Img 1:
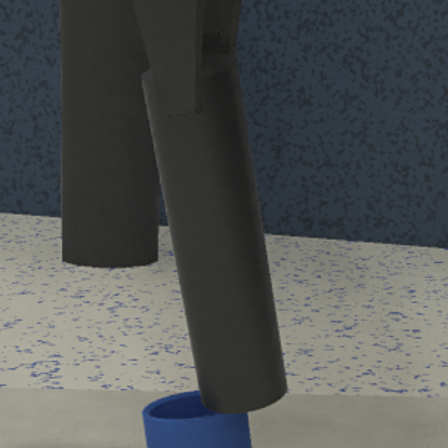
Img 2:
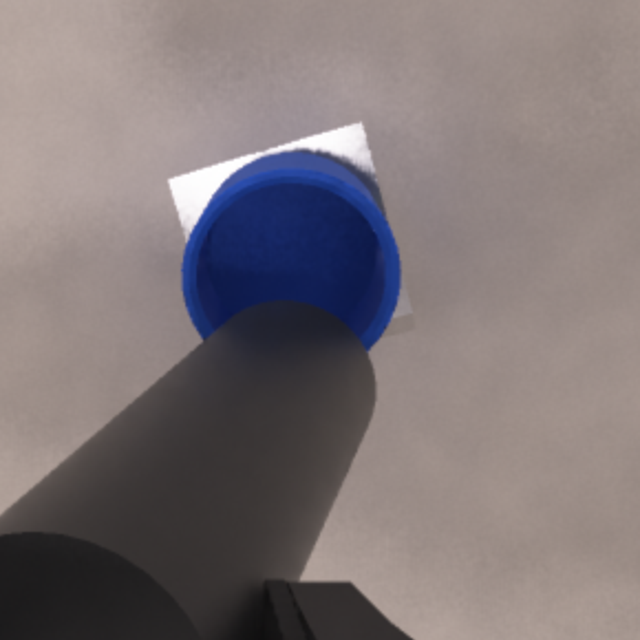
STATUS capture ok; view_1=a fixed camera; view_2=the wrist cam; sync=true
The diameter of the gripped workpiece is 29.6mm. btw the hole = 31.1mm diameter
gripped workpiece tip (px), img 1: (244,393)
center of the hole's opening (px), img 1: (193,404)
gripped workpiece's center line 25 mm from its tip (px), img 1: (232,325)
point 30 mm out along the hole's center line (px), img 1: (182,318)
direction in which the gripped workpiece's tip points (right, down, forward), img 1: [0.19, 0.85, 0.49]
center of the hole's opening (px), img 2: (289,277)
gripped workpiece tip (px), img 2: (285,387)
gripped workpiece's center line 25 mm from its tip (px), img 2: (255,428)
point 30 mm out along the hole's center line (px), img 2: (289,313)
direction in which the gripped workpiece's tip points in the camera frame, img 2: [0.33, -0.20, 0.92]
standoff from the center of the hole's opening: 3 mm
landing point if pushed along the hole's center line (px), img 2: (285,383)
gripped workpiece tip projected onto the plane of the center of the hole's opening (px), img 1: (245,401)

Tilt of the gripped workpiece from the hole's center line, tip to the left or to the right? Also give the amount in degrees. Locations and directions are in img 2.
10° right

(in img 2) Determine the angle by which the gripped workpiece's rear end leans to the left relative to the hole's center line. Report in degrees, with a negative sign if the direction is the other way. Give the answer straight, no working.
+10

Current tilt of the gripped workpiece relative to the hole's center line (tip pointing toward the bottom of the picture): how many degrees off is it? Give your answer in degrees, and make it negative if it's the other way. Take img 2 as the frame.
0

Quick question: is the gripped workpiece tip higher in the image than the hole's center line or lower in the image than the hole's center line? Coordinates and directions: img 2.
lower

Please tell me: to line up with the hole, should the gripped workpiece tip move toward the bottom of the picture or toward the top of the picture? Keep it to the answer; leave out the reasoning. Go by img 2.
up
